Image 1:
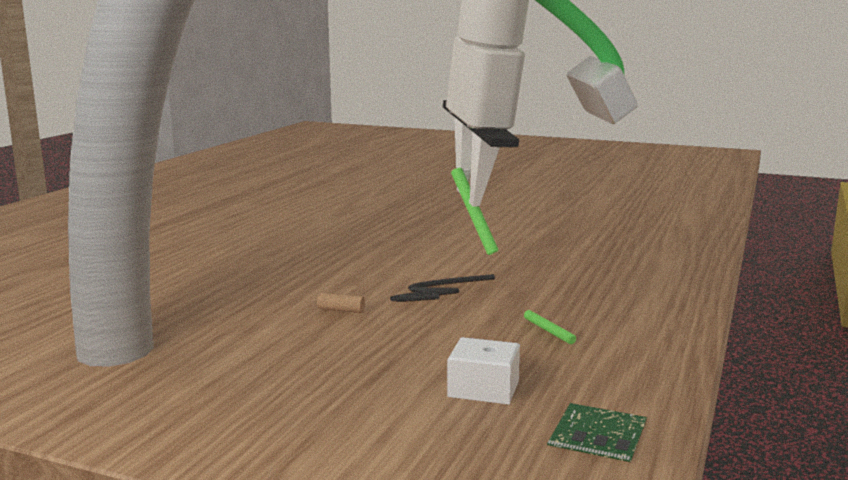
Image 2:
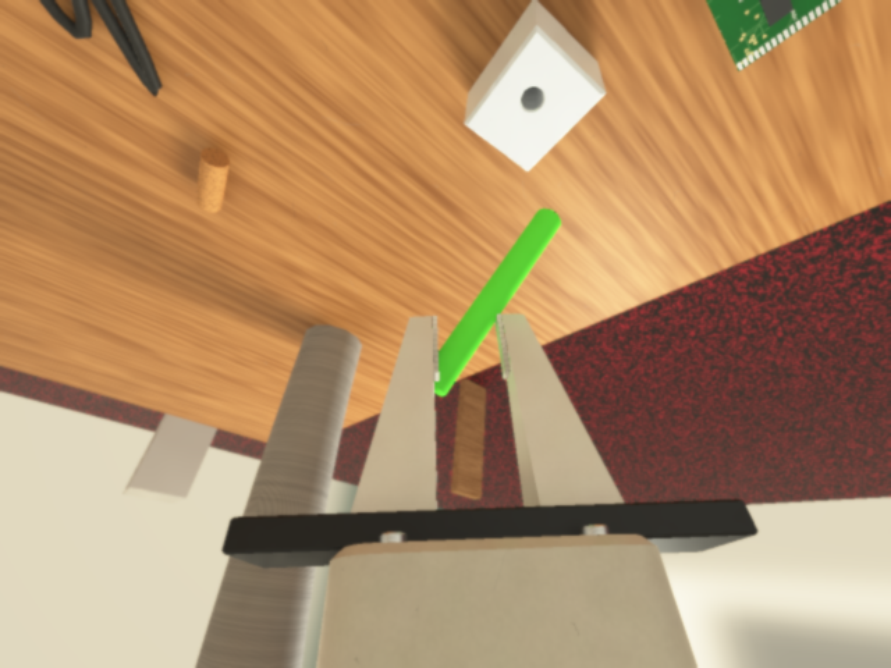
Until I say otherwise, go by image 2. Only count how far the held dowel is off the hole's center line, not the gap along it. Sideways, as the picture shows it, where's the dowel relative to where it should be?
Too far right
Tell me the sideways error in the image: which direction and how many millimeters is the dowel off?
Right, 3.4 mm
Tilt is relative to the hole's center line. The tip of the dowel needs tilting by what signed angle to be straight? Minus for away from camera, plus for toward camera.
-8.3°
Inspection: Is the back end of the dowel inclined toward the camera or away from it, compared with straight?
The back end is inclined 8.3° away from the camera.
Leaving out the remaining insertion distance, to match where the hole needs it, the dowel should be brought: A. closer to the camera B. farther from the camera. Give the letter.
A
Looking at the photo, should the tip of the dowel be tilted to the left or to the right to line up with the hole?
To the left.
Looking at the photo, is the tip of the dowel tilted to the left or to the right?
To the right.
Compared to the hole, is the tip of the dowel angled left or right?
Right.
